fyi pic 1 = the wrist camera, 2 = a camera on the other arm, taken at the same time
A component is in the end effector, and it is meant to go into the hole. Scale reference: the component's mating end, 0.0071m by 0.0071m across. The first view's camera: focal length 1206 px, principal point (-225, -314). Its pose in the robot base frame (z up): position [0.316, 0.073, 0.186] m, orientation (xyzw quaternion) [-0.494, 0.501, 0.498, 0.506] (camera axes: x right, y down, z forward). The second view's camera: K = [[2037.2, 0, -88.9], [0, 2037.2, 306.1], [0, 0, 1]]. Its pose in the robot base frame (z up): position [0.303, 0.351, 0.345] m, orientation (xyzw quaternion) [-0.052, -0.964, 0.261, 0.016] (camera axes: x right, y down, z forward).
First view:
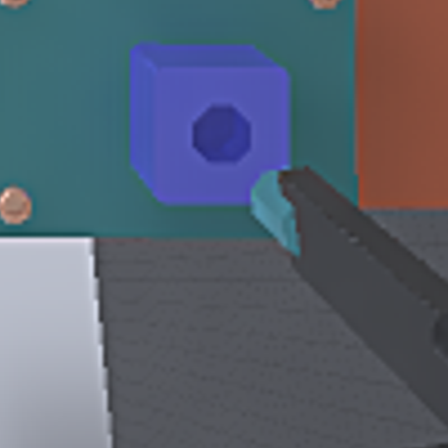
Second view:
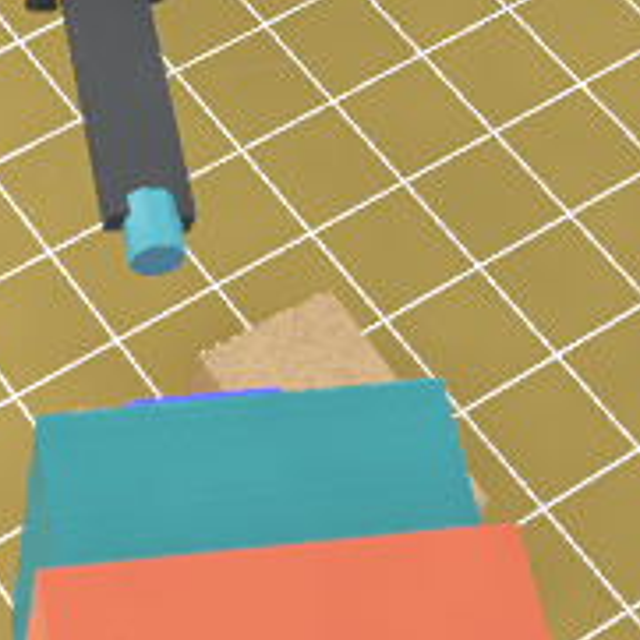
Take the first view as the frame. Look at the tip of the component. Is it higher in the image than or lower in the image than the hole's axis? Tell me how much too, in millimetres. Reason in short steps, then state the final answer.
Tip at (279, 197), hole at (222, 135)
Gap along the axis ≈ 23.4 mm
Pushed straight in, it lands at (211, 129)
Its miss has a component of 5.5 px toward the top of the picture
Scale that way ≈ 7.16 px/mm
Offset = 5.5 / 7.16 = 0.8 mm
Answer: Higher, 0.8 mm
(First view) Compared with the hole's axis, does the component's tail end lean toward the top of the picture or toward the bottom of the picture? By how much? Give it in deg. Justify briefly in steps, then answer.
Tip at (279, 197)
30 mm back along its center line: (417, 325)
If it were straight, that would be at (406, 324)
The difference has a component of 1.0 px toward the bottom of the picture
At about 10.47 px/mm, that's 1.0 / 10.47 = 0.1 mm
Its tail end leans asin(0.1 / 30) = 0° that way
Answer: 0°
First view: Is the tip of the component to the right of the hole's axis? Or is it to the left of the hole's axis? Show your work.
Tip at (279, 197), hole at (222, 135)
Gap along the axis ≈ 23.4 mm
Pushed straight in, it lands at (211, 129)
Its miss has a component of 10.4 px left
Scale that way ≈ 7.14 px/mm
Offset = 10.4 / 7.14 = 1.5 mm
Answer: Left
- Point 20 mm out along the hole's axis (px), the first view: (280, 192)
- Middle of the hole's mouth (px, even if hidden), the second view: (195, 429)
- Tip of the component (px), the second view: (157, 261)
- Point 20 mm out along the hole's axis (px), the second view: (166, 289)
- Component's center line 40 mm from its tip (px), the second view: (108, 18)
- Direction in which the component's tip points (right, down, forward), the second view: [0.10, 0.84, -0.53]
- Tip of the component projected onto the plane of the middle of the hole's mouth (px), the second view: (190, 425)
